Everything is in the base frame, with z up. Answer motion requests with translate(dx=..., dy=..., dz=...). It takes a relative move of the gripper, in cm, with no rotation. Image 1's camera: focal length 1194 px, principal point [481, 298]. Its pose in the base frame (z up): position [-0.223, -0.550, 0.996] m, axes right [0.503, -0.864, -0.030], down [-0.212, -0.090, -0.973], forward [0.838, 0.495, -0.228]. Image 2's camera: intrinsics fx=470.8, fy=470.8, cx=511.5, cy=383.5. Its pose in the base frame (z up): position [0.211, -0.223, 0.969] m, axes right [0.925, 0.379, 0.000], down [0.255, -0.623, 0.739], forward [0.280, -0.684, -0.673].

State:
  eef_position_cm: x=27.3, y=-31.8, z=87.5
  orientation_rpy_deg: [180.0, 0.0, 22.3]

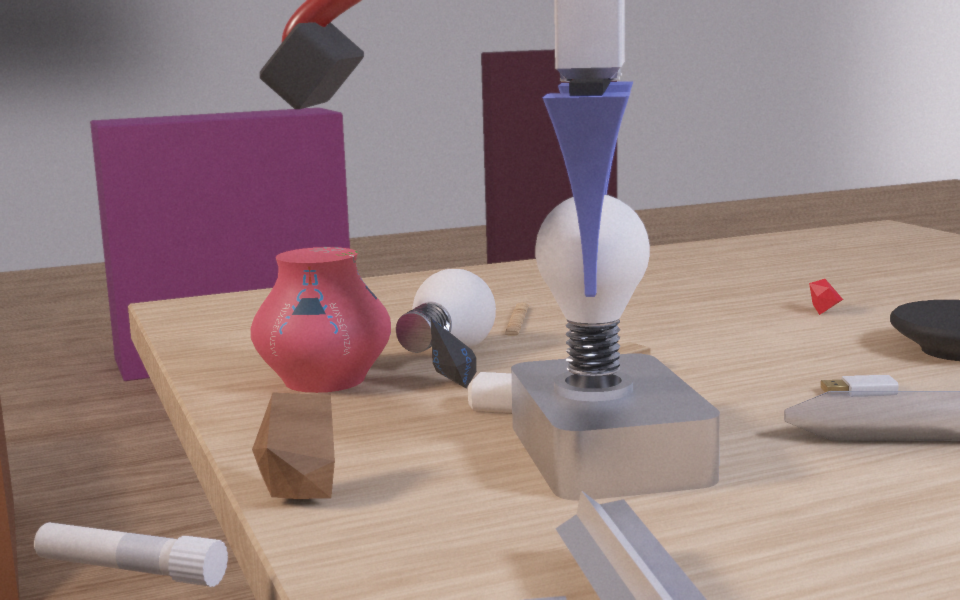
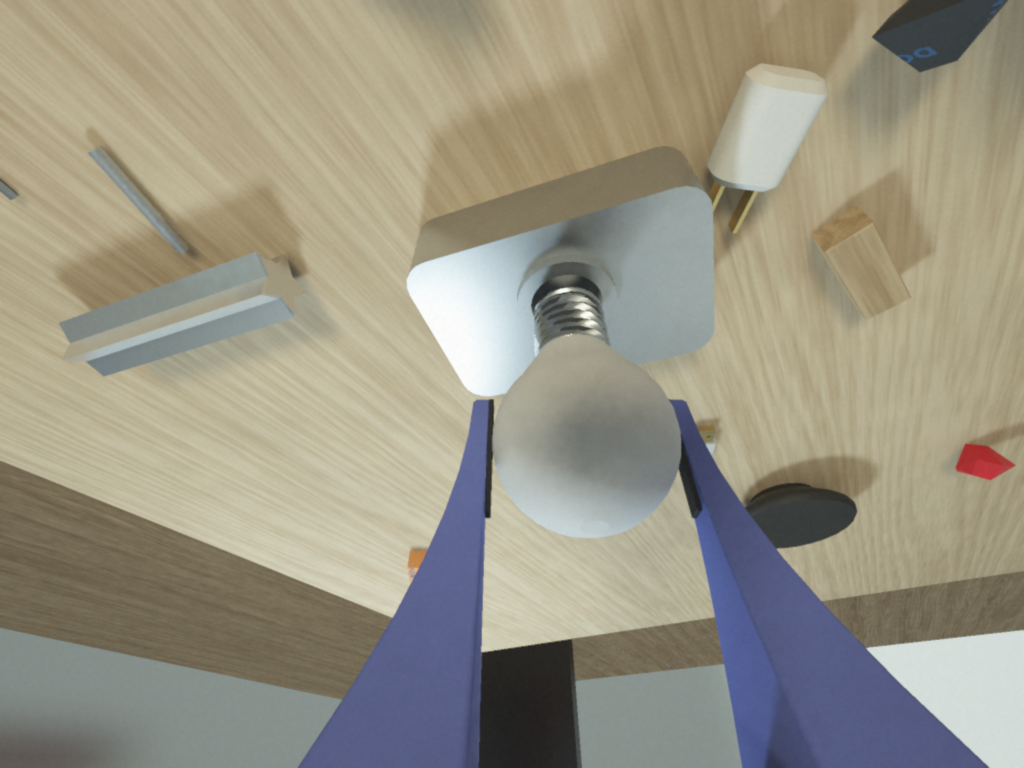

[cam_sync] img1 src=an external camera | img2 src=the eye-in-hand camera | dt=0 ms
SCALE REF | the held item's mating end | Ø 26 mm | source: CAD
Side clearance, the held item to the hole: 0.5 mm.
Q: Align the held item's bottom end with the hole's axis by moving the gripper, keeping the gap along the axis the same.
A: translate(dx=0.0, dy=0.0, dz=0.0)
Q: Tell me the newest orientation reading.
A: [180.0, 0.0, 22.3]
